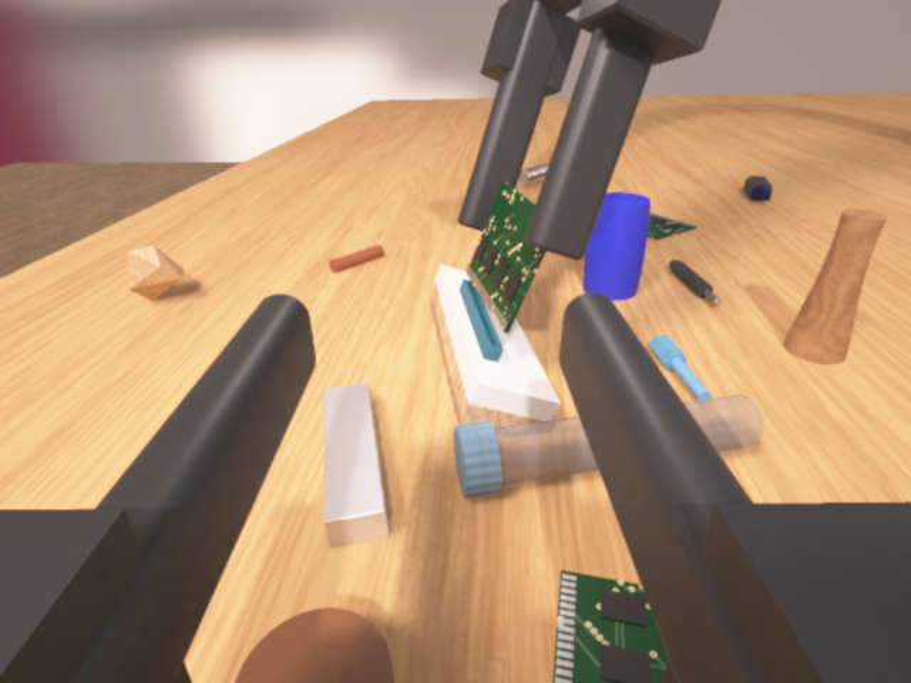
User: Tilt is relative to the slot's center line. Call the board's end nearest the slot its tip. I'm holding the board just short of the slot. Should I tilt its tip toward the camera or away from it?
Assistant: Away from the camera.

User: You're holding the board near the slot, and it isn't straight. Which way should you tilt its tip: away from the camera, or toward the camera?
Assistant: away
